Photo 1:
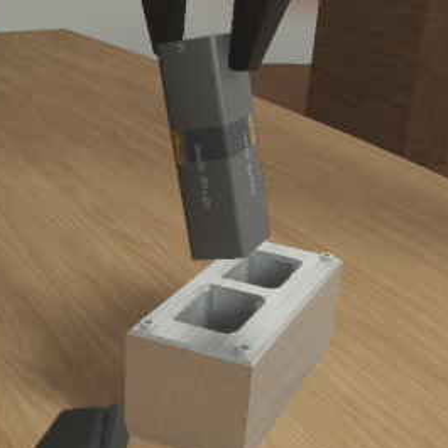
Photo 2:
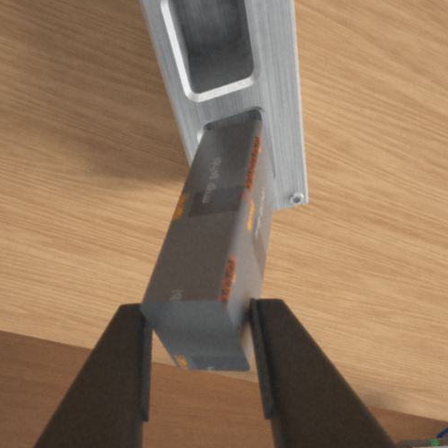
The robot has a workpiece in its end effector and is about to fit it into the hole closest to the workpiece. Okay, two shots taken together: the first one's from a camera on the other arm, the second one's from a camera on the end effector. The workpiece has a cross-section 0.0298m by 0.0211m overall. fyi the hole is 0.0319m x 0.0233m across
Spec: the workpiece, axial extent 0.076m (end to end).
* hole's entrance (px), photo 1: x=218, y=307
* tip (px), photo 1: x=232, y=246
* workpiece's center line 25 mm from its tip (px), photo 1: x=222, y=179
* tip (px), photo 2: x=240, y=164
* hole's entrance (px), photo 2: x=237, y=156
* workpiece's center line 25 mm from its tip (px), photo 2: x=229, y=209
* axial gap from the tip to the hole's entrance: 21.0 mm
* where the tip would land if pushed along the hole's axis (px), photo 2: x=234, y=136
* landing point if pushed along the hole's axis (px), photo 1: x=227, y=298

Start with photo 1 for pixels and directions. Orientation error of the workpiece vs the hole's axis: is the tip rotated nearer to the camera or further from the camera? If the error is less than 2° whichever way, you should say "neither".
nearer

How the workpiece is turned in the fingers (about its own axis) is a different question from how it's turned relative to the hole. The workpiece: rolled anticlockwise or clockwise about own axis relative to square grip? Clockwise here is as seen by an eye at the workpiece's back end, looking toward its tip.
anticlockwise

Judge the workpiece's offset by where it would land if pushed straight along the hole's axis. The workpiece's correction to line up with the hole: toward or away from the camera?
Toward

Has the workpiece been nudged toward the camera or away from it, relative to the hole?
Away from it

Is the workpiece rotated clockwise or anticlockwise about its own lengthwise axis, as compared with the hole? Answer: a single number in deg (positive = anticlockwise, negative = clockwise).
+3

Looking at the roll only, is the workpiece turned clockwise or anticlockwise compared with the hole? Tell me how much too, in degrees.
3° anticlockwise

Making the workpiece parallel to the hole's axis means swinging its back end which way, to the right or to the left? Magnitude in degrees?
13° right

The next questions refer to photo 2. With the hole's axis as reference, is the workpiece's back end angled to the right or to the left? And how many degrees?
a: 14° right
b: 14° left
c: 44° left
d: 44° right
b

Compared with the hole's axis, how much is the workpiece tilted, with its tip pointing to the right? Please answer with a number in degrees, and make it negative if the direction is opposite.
+14
